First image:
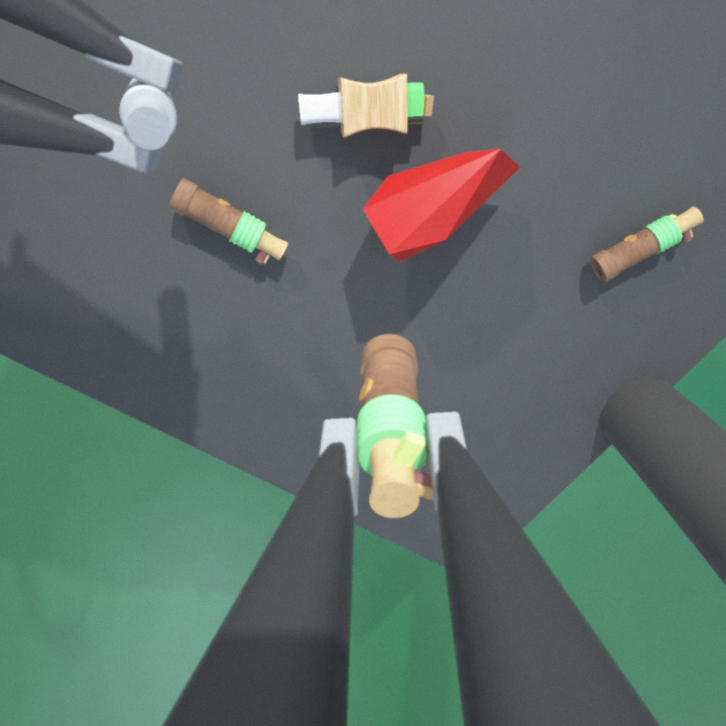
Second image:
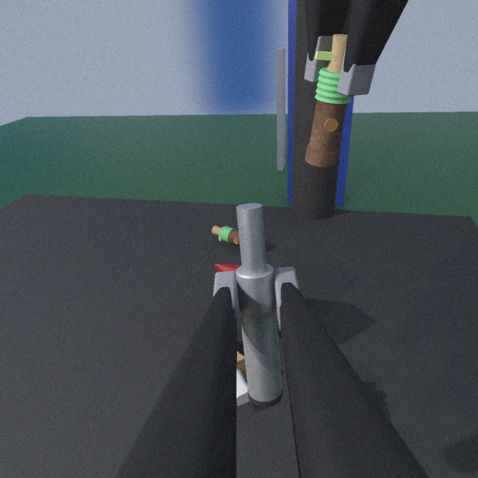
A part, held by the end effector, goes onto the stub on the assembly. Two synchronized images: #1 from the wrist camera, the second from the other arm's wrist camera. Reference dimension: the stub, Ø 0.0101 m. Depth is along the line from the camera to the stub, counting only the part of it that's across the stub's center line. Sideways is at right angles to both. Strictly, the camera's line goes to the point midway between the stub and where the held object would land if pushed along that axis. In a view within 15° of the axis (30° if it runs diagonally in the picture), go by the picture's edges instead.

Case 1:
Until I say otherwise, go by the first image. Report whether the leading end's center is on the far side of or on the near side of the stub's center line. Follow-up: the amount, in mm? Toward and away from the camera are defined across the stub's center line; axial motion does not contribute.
97 mm to the far side
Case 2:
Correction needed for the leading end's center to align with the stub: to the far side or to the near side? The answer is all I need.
Near side
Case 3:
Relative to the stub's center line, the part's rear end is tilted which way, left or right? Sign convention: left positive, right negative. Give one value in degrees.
18
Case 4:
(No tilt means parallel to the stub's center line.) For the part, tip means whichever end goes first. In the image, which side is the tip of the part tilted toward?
Right
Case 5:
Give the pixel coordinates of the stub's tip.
(148, 128)
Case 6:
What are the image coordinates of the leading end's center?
(388, 357)
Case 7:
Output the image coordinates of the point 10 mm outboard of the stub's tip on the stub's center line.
(148, 134)
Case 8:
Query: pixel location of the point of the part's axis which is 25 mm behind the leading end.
(390, 399)
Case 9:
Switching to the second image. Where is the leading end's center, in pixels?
(320, 161)
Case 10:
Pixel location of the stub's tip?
(249, 206)
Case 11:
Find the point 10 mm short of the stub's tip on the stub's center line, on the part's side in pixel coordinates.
(246, 180)
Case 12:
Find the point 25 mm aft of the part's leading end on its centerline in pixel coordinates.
(328, 120)
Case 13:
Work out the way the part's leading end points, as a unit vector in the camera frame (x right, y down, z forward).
[-0.05, 0.81, 0.59]
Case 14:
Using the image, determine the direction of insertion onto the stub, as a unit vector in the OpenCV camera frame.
[0.09, 0.94, 0.31]
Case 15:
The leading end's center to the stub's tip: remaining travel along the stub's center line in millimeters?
3 mm
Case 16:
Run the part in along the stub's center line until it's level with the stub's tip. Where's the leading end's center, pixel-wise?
(320, 166)
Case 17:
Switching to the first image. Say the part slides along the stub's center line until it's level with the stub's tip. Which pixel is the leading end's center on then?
(385, 353)
